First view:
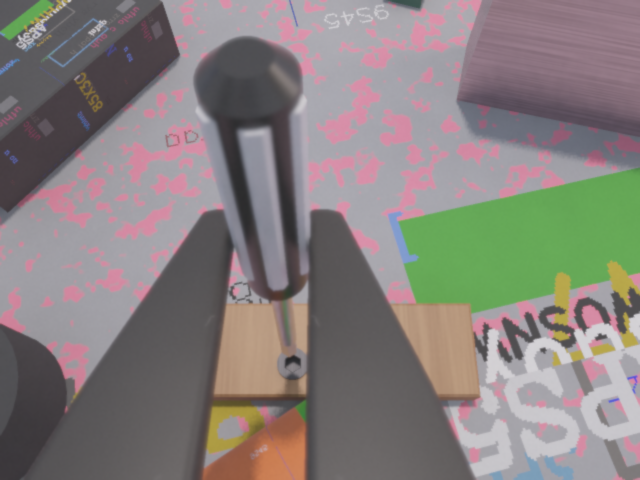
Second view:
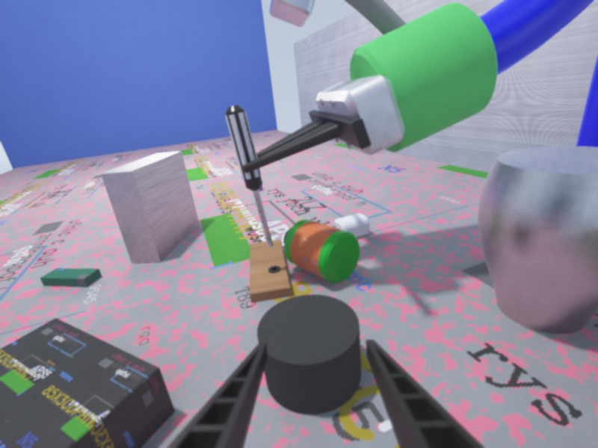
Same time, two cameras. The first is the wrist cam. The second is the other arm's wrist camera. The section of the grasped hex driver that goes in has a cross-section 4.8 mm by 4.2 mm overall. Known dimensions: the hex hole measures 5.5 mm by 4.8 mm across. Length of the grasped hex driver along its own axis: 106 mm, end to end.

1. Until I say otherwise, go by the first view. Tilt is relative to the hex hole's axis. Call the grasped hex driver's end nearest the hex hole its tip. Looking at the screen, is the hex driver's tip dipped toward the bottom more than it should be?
Yes
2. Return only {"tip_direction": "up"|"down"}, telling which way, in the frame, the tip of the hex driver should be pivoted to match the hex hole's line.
{"tip_direction": "up"}
